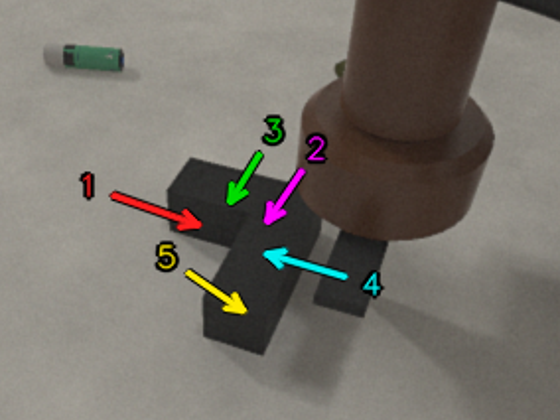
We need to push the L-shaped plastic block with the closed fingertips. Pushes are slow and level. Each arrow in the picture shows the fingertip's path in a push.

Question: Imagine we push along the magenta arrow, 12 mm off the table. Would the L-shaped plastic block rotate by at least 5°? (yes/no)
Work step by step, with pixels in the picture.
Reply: The push goes from (301, 171) to (267, 221).
In the picture, it goes mostly down.
The center of mass is at (250, 241).
The push's line passes through the center of mass.
Pushing down, through the center of mass, slides it with almost no turn.
Answer: no
